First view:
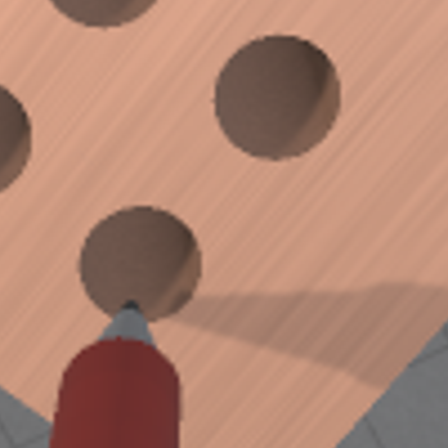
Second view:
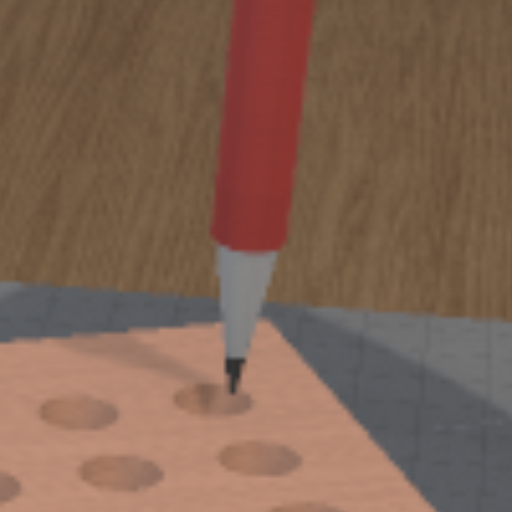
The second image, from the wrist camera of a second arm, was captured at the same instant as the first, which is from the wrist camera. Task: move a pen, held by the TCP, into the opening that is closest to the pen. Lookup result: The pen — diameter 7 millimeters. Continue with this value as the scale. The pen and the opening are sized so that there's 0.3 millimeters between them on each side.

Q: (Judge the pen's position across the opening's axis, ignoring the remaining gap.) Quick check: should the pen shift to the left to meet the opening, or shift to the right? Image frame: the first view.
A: It should shift to the right.
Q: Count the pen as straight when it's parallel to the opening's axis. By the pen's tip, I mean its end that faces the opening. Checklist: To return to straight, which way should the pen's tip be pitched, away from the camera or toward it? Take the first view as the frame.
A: The tip should be pitched 2° toward the camera.
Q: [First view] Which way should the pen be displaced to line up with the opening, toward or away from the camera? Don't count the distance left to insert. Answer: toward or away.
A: toward
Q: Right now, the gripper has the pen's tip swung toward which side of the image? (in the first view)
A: Right
